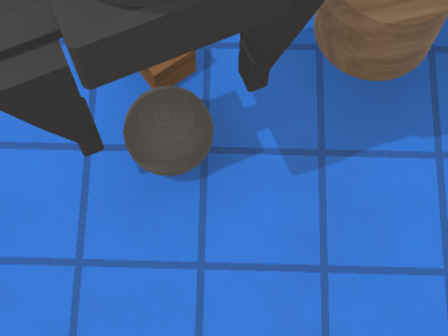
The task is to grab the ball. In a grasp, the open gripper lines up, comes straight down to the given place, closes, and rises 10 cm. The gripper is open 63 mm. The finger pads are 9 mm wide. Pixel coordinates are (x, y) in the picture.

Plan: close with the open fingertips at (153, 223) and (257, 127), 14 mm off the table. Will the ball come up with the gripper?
No
